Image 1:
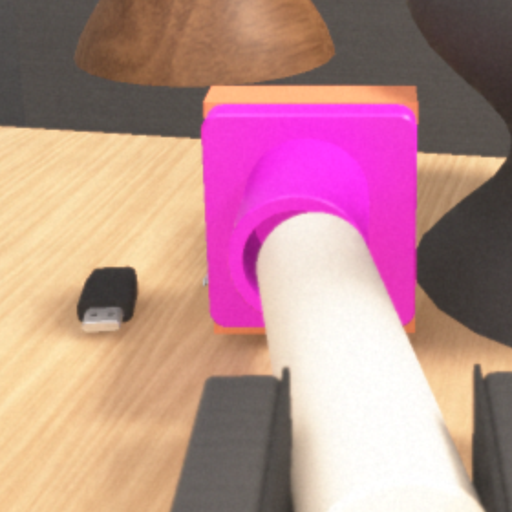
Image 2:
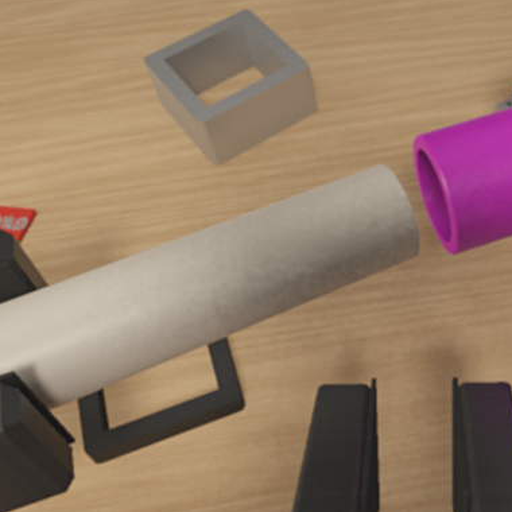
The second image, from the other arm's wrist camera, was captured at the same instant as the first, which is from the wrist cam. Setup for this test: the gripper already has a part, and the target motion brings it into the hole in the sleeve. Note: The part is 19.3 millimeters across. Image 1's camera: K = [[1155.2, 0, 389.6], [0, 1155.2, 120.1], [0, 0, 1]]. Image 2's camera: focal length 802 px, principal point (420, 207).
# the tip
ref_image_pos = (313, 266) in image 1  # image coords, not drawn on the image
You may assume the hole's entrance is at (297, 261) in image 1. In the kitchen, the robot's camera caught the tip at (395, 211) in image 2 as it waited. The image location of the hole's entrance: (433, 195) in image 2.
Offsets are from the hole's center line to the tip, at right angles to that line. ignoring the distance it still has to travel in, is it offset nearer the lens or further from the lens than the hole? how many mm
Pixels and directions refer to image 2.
nearer the lens, 4.5 mm
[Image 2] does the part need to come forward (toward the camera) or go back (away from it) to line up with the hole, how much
back, 4.5 mm
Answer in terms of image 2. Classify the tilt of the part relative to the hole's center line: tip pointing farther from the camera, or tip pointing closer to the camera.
farther
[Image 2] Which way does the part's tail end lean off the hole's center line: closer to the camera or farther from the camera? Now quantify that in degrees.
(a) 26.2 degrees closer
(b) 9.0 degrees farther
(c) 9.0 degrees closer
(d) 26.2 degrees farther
c
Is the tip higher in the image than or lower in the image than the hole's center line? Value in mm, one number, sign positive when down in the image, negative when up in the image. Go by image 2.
0.8
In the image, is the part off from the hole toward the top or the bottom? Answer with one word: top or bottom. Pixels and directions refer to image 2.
bottom
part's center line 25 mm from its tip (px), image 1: (330, 324)
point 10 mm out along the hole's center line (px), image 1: (293, 286)
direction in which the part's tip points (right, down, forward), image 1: [-0.16, -0.22, 0.96]
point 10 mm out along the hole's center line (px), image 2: (386, 210)
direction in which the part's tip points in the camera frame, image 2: [0.88, -0.35, 0.33]
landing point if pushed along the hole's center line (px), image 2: (439, 198)
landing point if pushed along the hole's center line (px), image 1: (316, 245)
